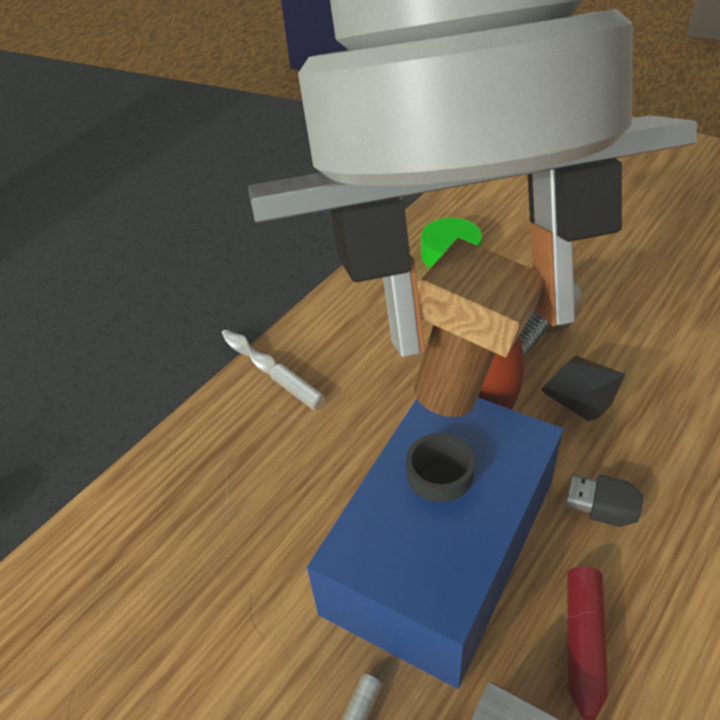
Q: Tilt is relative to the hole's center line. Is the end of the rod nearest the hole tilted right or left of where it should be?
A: left
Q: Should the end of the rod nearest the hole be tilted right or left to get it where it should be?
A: right
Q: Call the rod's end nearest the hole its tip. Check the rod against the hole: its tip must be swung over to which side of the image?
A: Right
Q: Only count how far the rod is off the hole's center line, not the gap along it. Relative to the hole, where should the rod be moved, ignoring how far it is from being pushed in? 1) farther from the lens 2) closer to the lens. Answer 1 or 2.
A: 1
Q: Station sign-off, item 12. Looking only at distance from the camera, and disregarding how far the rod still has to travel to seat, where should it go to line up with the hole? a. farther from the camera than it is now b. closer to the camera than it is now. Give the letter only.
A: a
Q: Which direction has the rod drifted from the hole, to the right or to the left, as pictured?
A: It has drifted to the right.
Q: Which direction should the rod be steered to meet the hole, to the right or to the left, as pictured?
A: It should be steered to the left.
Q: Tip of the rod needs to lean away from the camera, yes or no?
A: Yes
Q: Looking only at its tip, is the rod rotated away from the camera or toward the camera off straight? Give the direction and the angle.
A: Toward the camera, 6.7°
